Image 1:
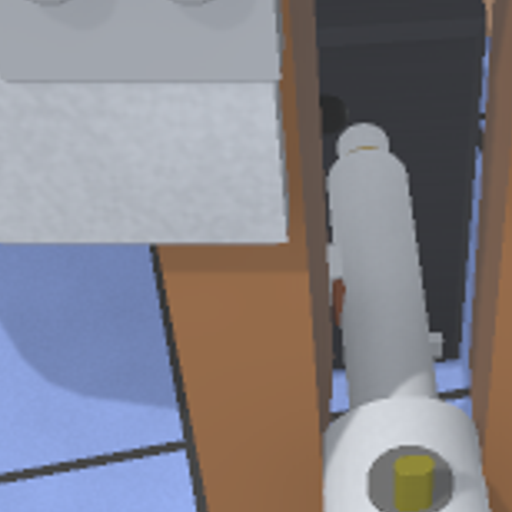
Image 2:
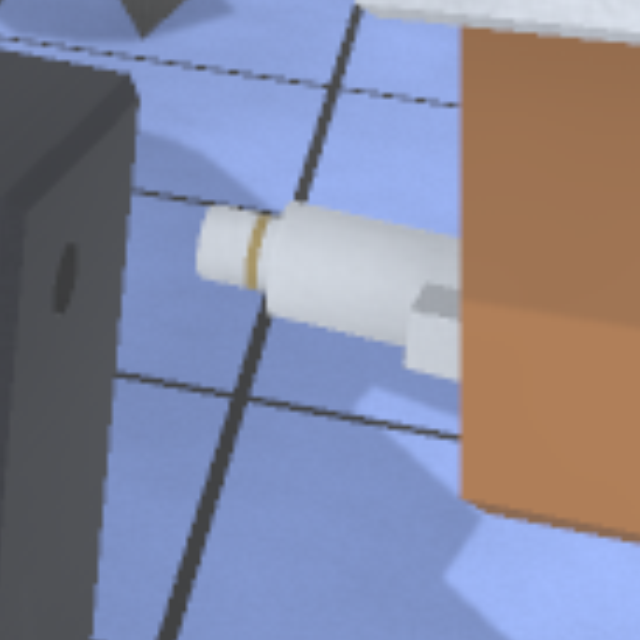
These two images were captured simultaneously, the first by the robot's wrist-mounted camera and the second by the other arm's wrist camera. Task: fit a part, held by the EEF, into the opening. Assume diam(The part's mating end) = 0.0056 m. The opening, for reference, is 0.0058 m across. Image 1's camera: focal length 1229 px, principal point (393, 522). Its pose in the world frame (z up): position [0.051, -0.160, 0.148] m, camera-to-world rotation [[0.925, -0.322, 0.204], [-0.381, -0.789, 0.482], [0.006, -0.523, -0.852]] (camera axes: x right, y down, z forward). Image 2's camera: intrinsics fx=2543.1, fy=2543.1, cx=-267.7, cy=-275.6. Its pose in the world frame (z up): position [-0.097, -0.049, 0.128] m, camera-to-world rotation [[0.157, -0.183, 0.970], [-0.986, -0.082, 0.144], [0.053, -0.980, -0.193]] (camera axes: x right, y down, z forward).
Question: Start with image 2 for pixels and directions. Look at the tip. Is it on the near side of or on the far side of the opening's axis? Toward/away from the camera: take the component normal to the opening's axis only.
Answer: Far side
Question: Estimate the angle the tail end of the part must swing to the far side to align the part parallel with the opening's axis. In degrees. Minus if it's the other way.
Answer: 1
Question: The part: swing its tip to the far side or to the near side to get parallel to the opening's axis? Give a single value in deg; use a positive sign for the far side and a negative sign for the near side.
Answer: -1
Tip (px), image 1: (362, 142)
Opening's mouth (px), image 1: (324, 115)
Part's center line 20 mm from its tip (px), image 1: (379, 279)
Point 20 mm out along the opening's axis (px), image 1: (339, 239)
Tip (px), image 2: (206, 240)
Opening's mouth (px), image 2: (65, 278)
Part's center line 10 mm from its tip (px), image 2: (337, 270)
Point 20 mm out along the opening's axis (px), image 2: (326, 338)
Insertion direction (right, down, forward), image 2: [-0.90, -0.13, 0.41]
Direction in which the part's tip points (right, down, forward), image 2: [-0.90, -0.14, 0.42]
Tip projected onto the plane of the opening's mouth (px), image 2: (84, 213)
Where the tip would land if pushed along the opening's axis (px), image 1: (354, 84)
